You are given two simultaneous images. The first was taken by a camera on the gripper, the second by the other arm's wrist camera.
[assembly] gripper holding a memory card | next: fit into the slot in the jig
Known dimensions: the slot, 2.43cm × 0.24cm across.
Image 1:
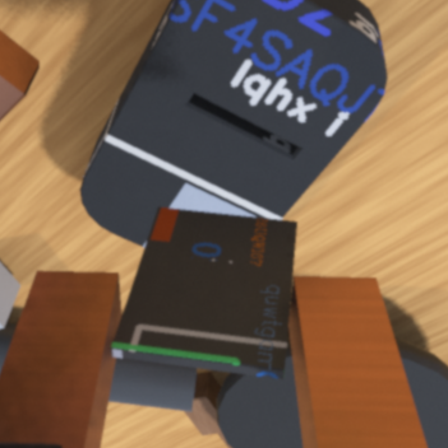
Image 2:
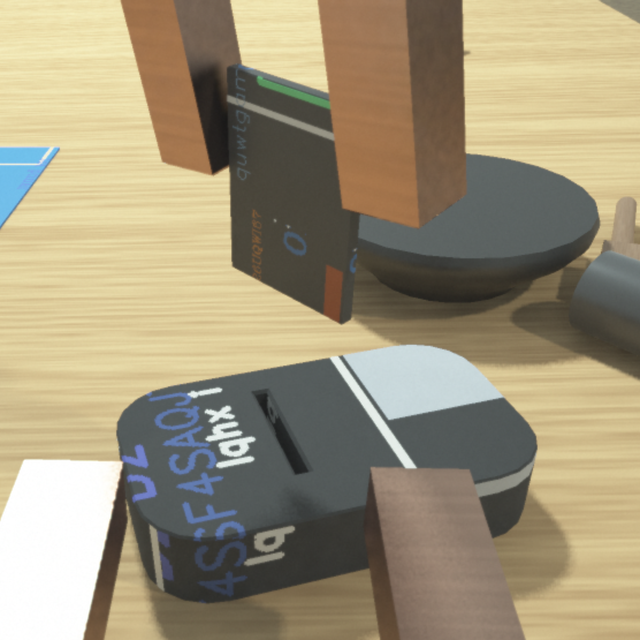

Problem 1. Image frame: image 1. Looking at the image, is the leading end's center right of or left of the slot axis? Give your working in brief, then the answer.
Leading end at (227, 218), slot at (244, 126)
Gap along the axis ≈ 27.3 mm
Pushed straight in, it lands at (237, 128)
Its miss has a component of 7.0 px left
Scale that way ≈ 4.99 px/mm
Offset = 7.0 / 4.99 = 1.4 mm
So: left
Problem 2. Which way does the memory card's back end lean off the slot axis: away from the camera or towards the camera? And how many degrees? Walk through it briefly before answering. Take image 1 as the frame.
If it were straight, the memory card would be seen about 42° from end-on
It's seen about 40° from end-on
Its back end leans 42 - 40 = 2° towards the camera, so its leading end points away from the camera
So: towards, 2°
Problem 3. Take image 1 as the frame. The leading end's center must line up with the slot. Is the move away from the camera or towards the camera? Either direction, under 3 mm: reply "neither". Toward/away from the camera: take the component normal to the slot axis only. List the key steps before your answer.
Image 1: leading end at (227, 218), slot at (244, 126)
Image 2: leading end at (288, 292), slot at (280, 428)
Let g be the gap along the axis, d the offset away from image 1's camera, and s the offset to the right in image 1
s ≈ -1.4 mm
In image 1 it looks 15.8 mm out along the axis: 0.56 g + 0.83 d + 0.01 s = 15.8
In image 2 it looks 21.3 mm out along the axis: 0.8 g + 0.41 d + 0.45 s = 21.3
Solving: g = 27.0 mm, d = 0.9 mm
So: neither
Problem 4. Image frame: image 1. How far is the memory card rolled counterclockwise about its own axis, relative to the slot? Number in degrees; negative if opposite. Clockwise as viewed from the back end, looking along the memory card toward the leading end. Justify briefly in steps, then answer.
Across its leading end, its midline runs from (158, 210) to (297, 225)
Matched to the slot, that would run from (165, 185) to (286, 248)
So it's rolled about 28° counterclockwise
So: +28
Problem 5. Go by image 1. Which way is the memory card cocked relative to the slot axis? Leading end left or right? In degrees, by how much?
right, 3°
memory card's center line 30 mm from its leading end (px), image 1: (198, 352)
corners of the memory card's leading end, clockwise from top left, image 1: (158, 206), (297, 220), (296, 230), (158, 215)
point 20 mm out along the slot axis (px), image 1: (238, 189)
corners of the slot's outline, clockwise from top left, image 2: (254, 392), (266, 390), (309, 469), (295, 472)
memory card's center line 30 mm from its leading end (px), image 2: (293, 100)
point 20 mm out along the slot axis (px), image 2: (280, 331)
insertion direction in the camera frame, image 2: [0.03, 0.80, 0.59]
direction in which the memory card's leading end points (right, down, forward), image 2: [0.01, 0.76, 0.65]
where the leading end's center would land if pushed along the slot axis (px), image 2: (287, 430)
